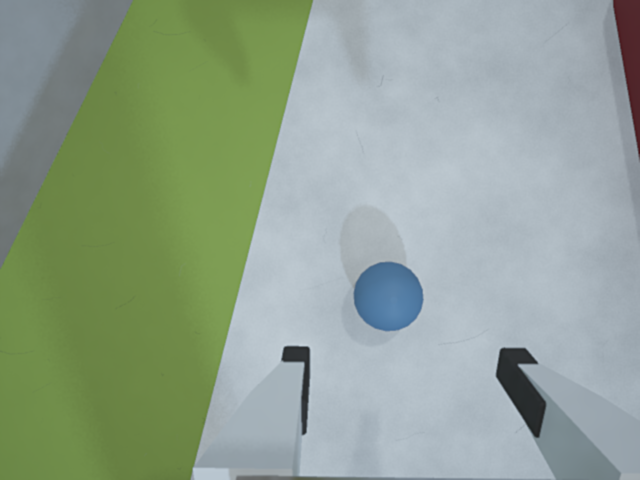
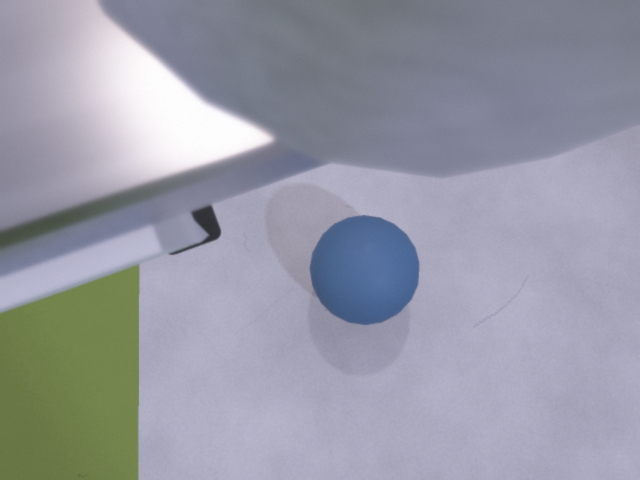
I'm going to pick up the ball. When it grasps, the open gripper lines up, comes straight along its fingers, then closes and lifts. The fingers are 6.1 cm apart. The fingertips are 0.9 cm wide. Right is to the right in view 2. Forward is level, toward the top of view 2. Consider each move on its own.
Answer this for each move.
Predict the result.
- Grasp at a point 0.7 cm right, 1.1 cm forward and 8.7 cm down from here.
It slips out of the fingers as they lift.
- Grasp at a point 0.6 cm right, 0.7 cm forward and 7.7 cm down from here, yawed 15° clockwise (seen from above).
The fingers miss it, and close on air.
